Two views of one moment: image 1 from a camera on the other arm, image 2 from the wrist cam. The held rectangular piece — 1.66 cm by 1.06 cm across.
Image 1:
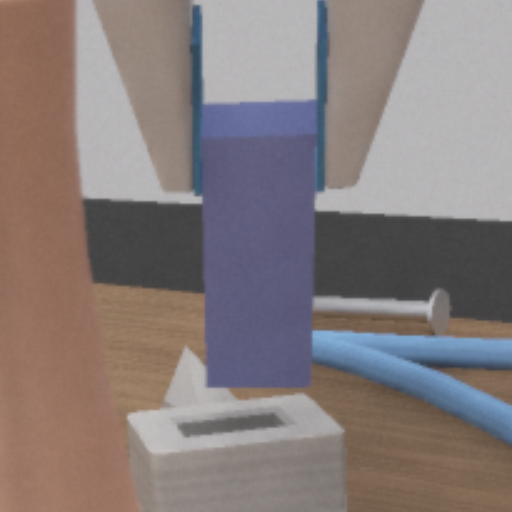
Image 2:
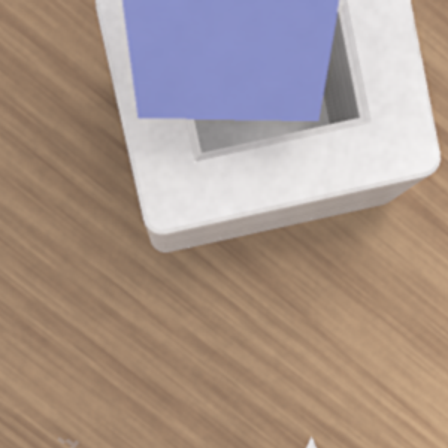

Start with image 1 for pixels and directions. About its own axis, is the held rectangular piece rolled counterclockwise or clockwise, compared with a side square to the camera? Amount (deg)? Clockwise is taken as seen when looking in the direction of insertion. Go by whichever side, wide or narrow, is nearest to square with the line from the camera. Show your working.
Across its tip, its midline runs from [207, 369] to [310, 367]
Square to the camera, that would run from [207, 369] to [310, 367]
So it's rolled about 0°
Final answer: 0°
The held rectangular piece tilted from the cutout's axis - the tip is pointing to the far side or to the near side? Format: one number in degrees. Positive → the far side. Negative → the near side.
21
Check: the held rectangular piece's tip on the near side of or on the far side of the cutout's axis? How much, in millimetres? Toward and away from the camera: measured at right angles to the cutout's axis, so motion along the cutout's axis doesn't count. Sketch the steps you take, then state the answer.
Image 1: tip at [258, 368], cutout at [232, 421]
Image 2: tip at [229, 70], cutout at [270, 80]
Let g be the gap along the axis, d the offset away from image 1's camera, and s the offset to the right in image 1
s ≈ 4.6 mm
In image 1 it looks 8.4 mm out along the axis: 0.96 g + 0.27 d = 8.4
In image 2 it looks -0.4 mm out along the axis: 0.26 g - 0.91 d - 0.32 s = -0.4
Solving: g = 8.4 mm, d = 1.2 mm
Final answer: Far side, 1.2 mm
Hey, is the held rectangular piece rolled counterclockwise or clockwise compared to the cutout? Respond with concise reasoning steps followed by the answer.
Across its tip, its midline runs from [207, 369] to [310, 367]
Matched to the cutout, that would run from [208, 376] to [308, 360]
So it's rolled about 14° clockwise
Final answer: Clockwise
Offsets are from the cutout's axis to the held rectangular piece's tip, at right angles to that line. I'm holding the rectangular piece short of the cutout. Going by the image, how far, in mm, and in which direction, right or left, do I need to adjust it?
4.6 mm, left
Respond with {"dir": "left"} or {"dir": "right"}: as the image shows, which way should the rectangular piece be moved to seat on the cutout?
{"dir": "left"}
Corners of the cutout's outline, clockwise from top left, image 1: [175, 418], [274, 407], [290, 423], [188, 435]
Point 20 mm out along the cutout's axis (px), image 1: [226, 302]
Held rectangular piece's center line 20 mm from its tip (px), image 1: [258, 264]
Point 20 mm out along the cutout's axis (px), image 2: [292, 15]
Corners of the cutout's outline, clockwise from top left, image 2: [178, 44], [340, 9], [361, 116], [201, 151]
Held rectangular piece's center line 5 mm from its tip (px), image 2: [229, 34]
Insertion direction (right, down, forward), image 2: [-0.03, -0.09, 1.00]
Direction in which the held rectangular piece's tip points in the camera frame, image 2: [0.00, 0.27, 0.96]
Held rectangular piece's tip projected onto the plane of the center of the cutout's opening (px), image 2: [225, 92]
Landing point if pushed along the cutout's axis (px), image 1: [260, 417]
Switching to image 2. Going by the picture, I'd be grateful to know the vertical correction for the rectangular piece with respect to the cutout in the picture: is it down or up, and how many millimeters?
Up, 1.2 mm
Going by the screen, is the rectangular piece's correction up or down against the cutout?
The correction is up on the screen.
